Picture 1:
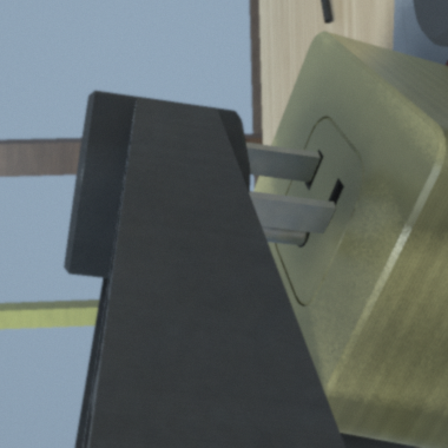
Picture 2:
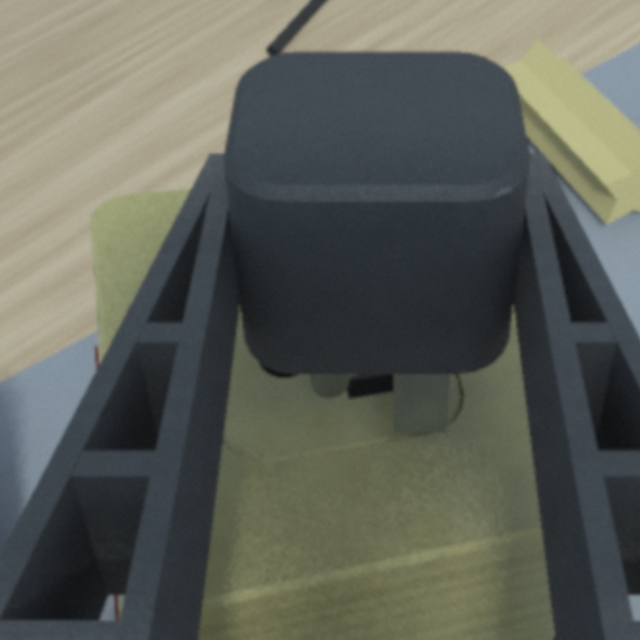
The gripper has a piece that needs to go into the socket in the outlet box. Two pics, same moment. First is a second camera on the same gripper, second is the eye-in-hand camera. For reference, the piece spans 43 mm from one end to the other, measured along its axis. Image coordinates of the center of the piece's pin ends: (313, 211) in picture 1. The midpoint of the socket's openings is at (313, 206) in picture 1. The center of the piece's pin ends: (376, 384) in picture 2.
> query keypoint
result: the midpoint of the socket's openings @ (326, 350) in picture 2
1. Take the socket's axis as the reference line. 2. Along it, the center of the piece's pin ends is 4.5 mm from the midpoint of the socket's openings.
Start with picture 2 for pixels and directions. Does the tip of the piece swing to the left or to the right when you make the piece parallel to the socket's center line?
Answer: Left
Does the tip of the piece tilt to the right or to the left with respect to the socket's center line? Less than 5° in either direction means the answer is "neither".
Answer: Right
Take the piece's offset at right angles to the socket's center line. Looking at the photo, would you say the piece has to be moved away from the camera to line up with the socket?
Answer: Yes
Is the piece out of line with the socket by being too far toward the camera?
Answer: Yes
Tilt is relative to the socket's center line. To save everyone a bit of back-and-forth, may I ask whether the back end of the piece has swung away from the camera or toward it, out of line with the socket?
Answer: Toward
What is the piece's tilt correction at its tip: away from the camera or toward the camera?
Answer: The tip needs 2° toward the camera.
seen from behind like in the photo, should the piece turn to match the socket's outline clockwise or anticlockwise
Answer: anticlockwise
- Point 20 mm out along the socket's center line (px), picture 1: (219, 183)
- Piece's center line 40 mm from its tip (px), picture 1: (95, 183)
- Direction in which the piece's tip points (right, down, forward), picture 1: [0.98, 0.14, 0.10]
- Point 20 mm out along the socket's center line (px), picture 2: (340, 242)
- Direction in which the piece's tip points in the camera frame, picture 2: [0.00, 0.80, 0.59]
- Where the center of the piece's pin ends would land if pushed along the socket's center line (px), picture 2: (372, 407)
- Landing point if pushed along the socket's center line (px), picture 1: (336, 217)
